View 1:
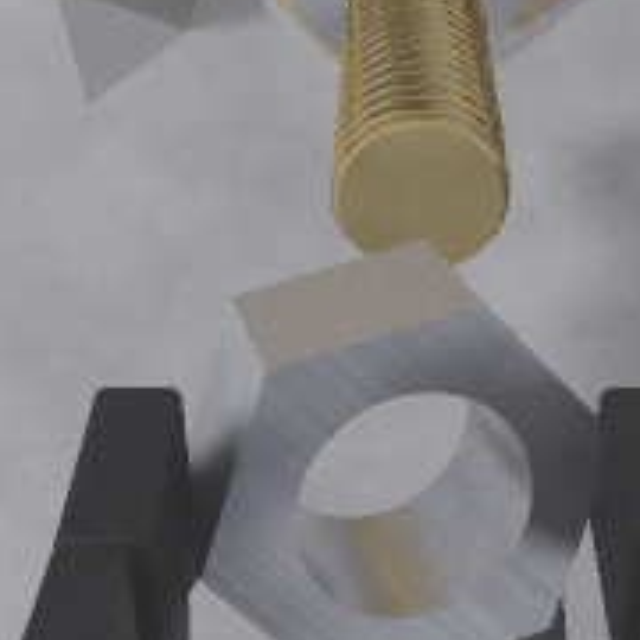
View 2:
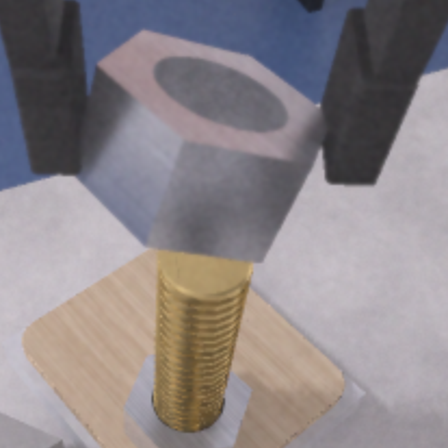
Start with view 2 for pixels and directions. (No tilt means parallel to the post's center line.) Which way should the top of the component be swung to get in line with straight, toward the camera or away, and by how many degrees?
Toward the camera, 15°
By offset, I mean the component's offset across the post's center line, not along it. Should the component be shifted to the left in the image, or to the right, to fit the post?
It should be shifted to the right.
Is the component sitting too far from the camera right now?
No
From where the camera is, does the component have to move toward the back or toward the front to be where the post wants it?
back
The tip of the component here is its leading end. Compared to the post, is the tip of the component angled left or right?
Left.
